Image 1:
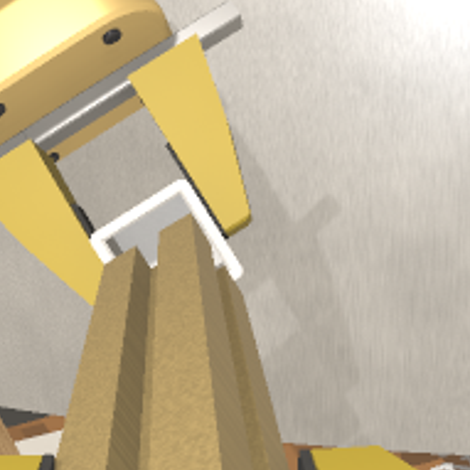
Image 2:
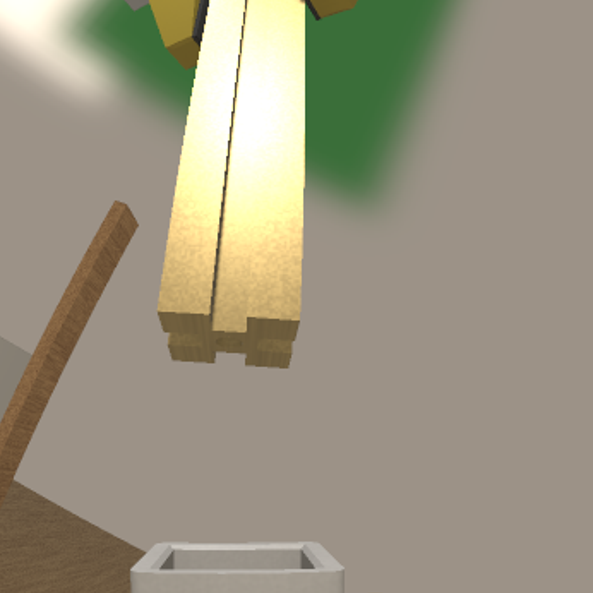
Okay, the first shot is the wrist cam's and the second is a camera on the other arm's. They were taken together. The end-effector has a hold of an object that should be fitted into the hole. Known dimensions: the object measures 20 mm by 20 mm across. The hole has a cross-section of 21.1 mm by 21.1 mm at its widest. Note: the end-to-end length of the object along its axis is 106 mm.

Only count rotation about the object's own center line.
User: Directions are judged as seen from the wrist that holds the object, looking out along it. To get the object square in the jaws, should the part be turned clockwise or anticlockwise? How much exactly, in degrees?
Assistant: 30 deg clockwise
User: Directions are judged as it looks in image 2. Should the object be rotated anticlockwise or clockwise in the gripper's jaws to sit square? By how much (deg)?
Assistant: 30 deg anticlockwise
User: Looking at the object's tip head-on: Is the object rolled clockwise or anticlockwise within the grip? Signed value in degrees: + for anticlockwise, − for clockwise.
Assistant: -30
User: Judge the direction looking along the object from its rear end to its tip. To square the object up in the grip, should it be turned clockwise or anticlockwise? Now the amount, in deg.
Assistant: 30 deg clockwise
